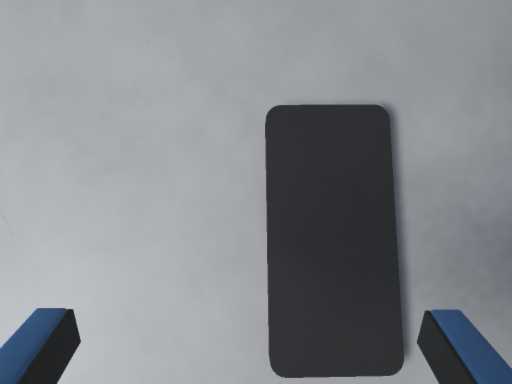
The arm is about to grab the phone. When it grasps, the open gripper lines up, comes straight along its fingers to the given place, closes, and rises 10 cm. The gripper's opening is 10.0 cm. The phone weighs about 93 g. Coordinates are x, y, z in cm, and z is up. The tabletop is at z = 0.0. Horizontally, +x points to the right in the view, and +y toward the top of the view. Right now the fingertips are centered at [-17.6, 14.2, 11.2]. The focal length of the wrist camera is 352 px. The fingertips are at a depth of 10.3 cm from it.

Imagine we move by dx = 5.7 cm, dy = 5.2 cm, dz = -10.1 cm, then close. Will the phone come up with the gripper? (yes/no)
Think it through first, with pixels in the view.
Open fingertips: [262, 189] and [429, 191]
Their height above the table: 1.1 cm
Way in: clear.
The fingers overlap it by 0.2 cm from their tips.
Width at the pads: 7.6 cm
Once gripped, the pads press on it head-on.
Weight: about 93 g
Center of mass: [330, 234]
The pads can hold that.
Answer: yes
